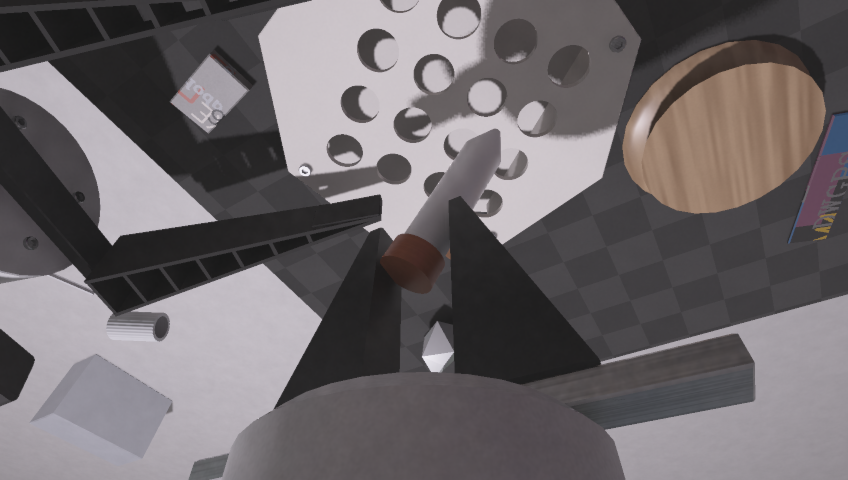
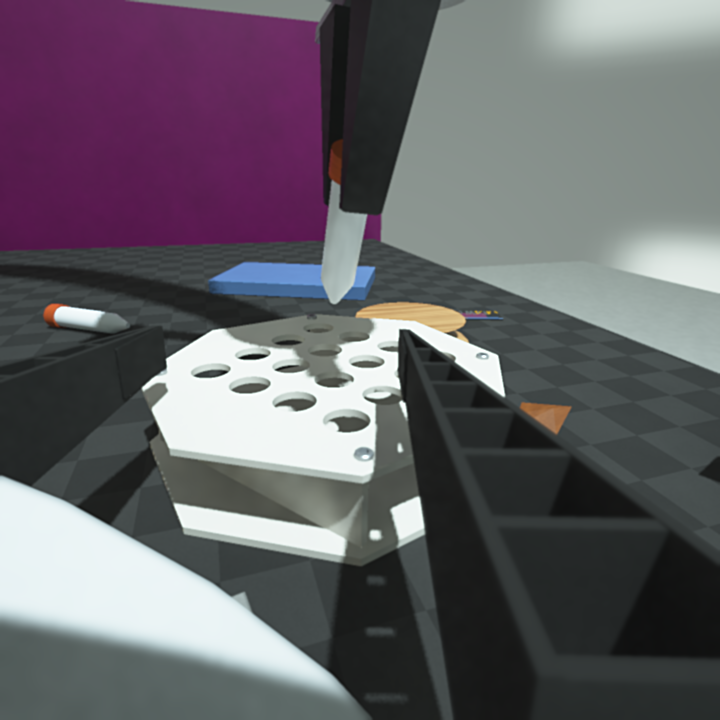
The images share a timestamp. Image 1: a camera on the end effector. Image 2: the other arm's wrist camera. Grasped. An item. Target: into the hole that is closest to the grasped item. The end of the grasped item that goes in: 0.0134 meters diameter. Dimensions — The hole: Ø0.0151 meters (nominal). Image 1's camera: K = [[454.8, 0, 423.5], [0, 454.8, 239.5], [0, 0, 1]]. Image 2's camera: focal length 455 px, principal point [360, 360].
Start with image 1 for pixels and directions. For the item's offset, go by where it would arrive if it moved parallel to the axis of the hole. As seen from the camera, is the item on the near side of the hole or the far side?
far
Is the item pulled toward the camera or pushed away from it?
pushed
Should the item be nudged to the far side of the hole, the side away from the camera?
No
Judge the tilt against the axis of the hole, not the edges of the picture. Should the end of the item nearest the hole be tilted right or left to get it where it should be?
left
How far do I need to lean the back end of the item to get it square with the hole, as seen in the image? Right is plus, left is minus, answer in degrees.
28°
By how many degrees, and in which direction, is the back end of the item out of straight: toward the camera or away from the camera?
9°, away from the camera
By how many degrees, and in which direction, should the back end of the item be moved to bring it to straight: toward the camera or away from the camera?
9°, toward the camera
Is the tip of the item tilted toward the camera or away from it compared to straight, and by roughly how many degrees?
Toward the camera, 9°
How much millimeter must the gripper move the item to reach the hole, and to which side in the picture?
1.3 mm to the left
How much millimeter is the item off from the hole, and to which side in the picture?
1.3 mm to the right
